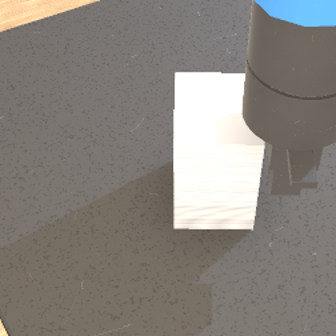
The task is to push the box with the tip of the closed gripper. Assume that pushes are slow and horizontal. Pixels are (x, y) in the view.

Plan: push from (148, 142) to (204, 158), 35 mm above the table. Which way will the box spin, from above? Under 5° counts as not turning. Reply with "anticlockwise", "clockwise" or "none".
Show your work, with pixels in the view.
In the view, it goes mostly right.
The center of mass is at (215, 153). Projected to the push's height, it's at (214, 161).
The push's line passes through the center of mass.
Pushing right, through the center of mass, slides it with almost no turn.
Answer: none
